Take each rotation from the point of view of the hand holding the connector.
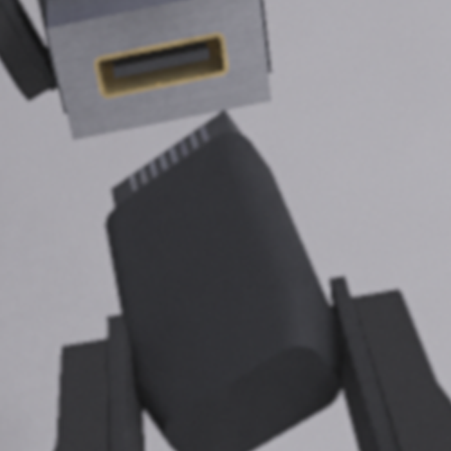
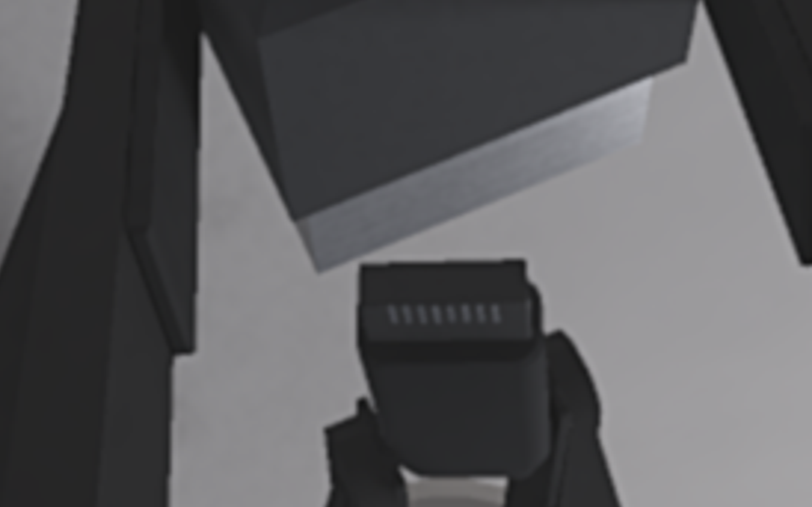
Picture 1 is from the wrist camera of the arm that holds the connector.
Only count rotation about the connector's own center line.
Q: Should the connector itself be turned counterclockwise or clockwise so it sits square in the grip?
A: Clockwise
